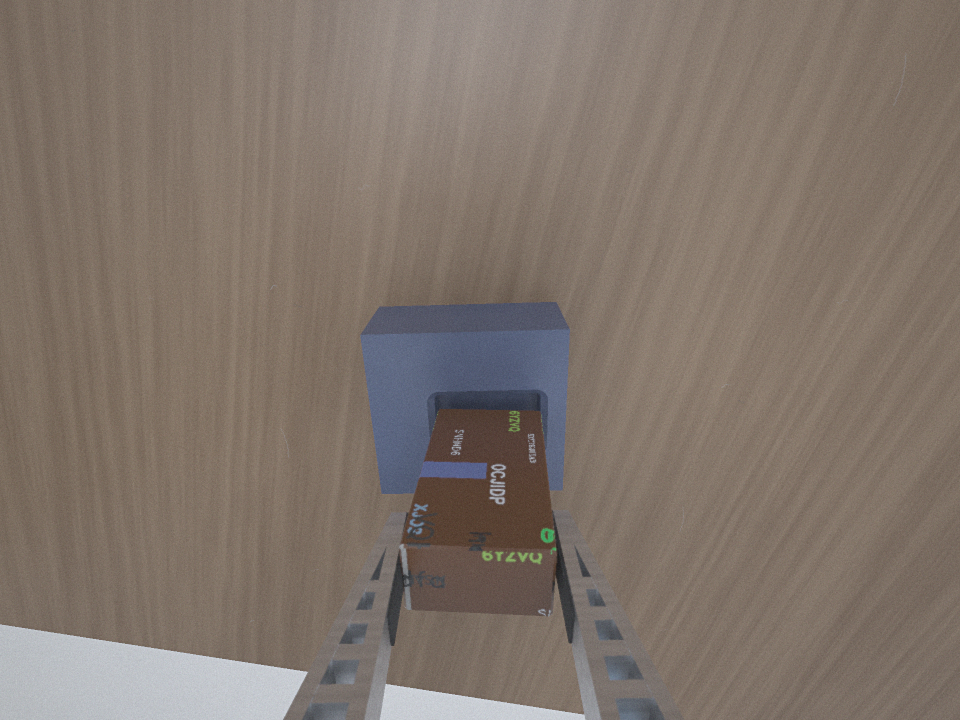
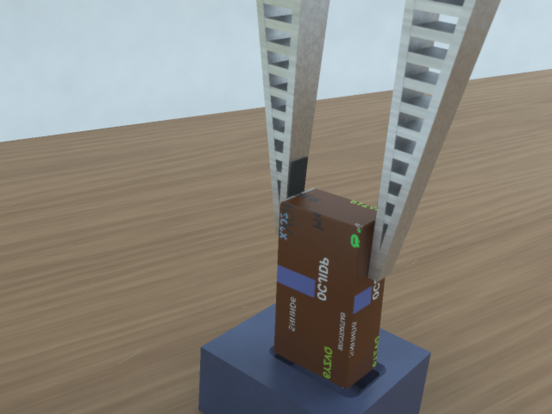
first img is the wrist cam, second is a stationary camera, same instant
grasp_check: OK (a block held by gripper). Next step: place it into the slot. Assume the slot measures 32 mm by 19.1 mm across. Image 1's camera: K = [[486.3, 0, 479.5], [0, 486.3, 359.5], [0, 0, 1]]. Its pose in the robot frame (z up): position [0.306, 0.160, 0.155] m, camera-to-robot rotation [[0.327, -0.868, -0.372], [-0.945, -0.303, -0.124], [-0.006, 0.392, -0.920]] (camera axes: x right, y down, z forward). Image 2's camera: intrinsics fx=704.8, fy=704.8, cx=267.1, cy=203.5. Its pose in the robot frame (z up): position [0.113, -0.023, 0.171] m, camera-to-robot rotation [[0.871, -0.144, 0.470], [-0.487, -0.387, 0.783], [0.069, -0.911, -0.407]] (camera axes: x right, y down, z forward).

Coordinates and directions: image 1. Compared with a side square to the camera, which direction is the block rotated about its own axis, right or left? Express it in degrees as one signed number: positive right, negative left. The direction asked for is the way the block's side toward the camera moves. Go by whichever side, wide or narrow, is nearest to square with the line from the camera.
-4
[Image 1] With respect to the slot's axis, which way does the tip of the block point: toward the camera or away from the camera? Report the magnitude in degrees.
0°
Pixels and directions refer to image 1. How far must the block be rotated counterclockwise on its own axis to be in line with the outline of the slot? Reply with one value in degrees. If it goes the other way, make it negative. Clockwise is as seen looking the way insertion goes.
1
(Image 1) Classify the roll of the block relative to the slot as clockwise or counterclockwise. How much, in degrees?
Clockwise, 1°
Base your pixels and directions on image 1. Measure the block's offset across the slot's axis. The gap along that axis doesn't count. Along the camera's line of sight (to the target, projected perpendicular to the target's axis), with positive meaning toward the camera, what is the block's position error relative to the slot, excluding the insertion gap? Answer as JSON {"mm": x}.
{"mm": -2.5}
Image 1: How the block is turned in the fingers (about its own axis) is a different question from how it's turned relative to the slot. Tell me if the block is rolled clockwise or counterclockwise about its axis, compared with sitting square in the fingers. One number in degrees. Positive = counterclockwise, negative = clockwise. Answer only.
0
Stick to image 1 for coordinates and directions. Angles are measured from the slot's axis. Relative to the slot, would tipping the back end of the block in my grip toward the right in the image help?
Yes
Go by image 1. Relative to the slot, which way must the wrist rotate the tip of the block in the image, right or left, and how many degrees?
Left, 3 degrees
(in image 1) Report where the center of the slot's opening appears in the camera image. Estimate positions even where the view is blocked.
x=488, y=424
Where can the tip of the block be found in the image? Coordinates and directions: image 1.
x=489, y=434
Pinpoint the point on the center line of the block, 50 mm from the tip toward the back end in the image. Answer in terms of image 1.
x=479, y=561
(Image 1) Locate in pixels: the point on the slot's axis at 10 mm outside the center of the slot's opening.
x=488, y=442
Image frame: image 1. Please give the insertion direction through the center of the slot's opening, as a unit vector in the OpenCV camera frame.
[0.01, -0.39, 0.92]
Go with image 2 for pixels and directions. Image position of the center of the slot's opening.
x=327, y=360
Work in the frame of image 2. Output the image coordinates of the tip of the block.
x=324, y=359
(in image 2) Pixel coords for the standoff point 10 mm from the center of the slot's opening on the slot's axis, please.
x=330, y=335
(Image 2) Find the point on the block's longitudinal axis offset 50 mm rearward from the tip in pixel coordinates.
x=333, y=222
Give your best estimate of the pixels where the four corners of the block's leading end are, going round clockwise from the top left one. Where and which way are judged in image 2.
x=274, y=352, x=304, y=333, x=374, y=367, x=345, y=389
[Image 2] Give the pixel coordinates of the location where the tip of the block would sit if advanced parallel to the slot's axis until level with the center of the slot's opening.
x=323, y=363
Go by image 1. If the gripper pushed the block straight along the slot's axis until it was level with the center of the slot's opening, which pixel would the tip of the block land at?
x=489, y=431
